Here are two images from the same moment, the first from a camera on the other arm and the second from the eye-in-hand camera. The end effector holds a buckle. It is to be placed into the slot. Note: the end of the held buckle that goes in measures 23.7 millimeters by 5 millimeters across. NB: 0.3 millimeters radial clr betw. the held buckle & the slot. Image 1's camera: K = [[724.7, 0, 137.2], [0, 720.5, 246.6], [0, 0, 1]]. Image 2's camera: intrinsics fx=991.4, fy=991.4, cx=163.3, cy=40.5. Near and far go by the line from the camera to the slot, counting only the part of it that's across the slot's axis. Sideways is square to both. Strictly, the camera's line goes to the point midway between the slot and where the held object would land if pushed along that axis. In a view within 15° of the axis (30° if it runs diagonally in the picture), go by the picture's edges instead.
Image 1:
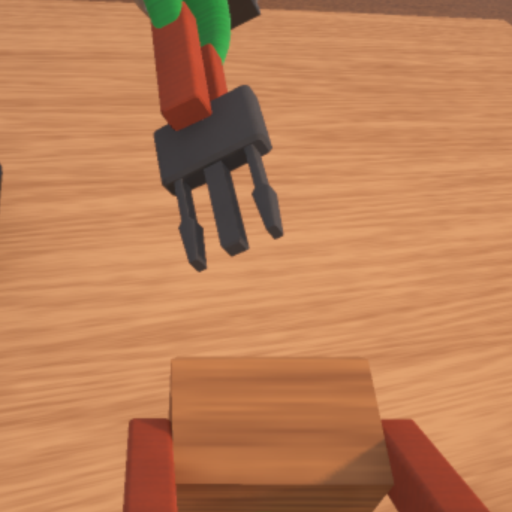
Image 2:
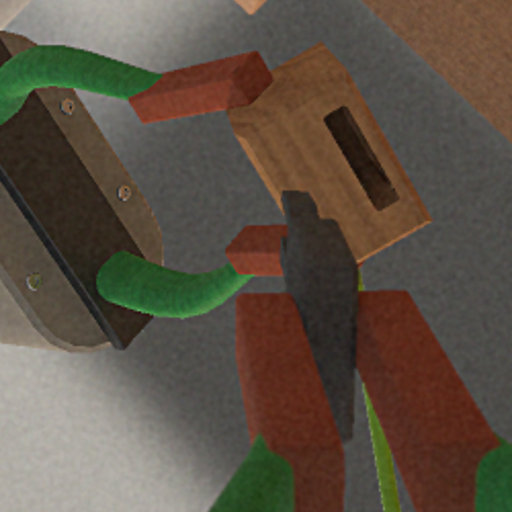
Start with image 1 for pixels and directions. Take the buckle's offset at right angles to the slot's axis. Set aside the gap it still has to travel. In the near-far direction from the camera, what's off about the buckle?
It's too near the camera.
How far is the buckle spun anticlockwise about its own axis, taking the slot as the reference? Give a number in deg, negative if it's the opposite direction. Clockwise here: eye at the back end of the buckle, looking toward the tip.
-31
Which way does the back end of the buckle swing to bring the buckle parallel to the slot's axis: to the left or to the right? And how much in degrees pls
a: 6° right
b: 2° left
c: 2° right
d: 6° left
a
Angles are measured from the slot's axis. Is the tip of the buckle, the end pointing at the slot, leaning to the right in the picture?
Yes
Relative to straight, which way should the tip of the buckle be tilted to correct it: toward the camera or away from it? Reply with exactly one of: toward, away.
toward
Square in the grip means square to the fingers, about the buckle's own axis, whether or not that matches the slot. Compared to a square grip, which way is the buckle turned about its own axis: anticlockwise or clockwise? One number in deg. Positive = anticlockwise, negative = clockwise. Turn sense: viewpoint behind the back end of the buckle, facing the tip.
-1
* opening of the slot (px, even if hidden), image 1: [250, 396]
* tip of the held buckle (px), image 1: [235, 249]
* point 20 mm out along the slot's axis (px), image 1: [243, 318]
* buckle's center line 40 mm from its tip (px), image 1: [205, 123]
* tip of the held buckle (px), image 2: [293, 248]
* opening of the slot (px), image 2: [361, 159]
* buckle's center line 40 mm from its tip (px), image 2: [325, 346]
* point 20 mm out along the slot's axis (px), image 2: [388, 195]
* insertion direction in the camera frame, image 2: [-0.05, -0.22, 0.97]
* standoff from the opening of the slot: 2.58 cm
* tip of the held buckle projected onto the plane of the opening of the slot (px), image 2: [271, 194]
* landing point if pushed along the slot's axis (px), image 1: [245, 352]
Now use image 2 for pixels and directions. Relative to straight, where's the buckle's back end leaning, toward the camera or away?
It's leaning toward the camera.
